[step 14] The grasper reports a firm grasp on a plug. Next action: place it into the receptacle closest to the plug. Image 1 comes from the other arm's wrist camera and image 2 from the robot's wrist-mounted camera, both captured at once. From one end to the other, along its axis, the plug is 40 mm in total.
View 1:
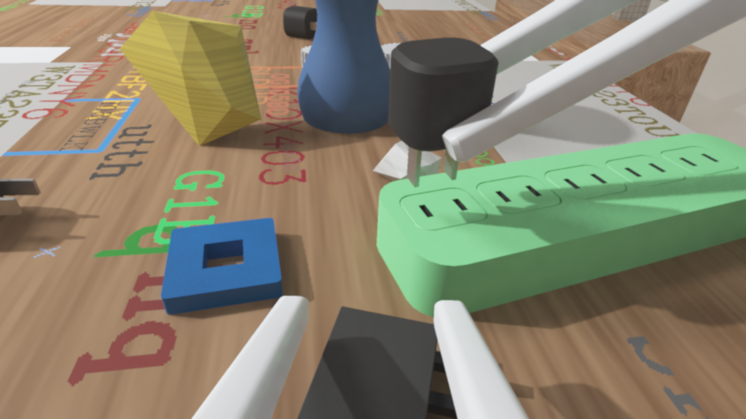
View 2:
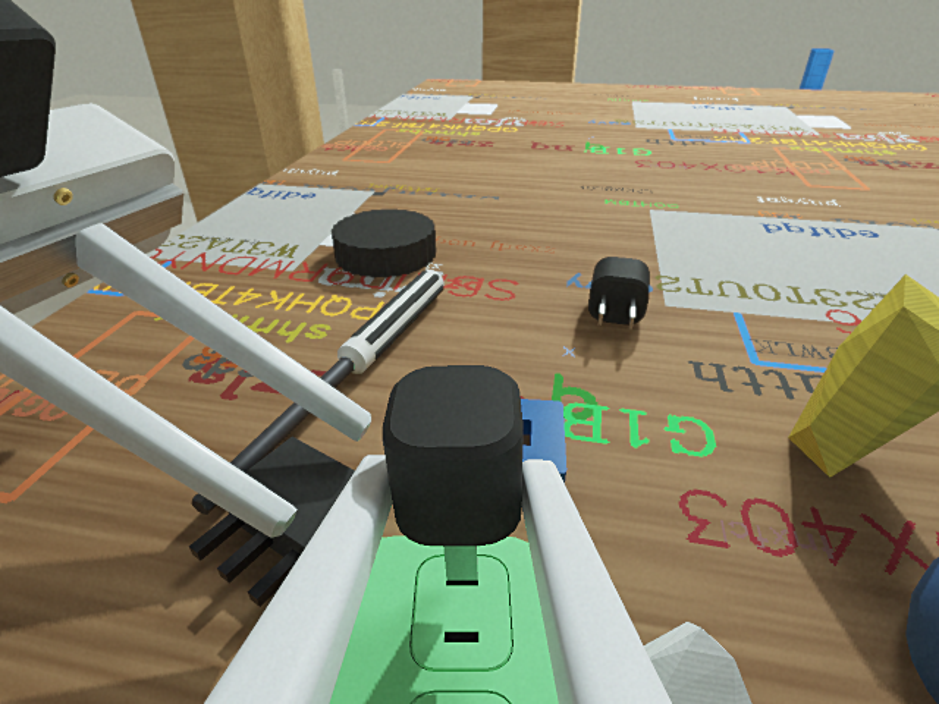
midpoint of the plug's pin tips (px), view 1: x=431, y=179
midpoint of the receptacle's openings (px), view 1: x=443, y=207
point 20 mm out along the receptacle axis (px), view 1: x=451, y=154
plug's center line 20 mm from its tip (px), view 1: x=437, y=120
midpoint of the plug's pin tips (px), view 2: x=463, y=551
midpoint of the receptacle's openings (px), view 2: x=461, y=607
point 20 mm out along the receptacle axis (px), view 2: x=460, y=550
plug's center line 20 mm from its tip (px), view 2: x=458, y=484
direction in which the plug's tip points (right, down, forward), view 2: [0.04, 0.84, 0.54]
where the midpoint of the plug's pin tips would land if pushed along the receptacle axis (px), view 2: x=464, y=583
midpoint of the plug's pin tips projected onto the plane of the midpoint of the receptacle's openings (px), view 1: x=427, y=209
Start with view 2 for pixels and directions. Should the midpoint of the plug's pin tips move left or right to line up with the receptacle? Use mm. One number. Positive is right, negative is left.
-1
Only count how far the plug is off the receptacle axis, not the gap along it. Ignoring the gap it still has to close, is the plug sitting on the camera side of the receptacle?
No
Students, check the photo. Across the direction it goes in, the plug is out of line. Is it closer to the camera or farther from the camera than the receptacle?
Farther
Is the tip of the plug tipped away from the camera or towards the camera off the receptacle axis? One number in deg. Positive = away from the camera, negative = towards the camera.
-2.4
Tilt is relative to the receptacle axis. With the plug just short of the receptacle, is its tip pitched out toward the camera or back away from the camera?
Out toward the camera
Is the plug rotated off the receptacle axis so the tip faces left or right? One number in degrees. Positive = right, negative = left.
+1.8
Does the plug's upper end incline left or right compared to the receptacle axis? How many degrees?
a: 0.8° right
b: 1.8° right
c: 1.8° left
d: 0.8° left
c
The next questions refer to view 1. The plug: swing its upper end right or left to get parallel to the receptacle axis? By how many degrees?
1.0° right
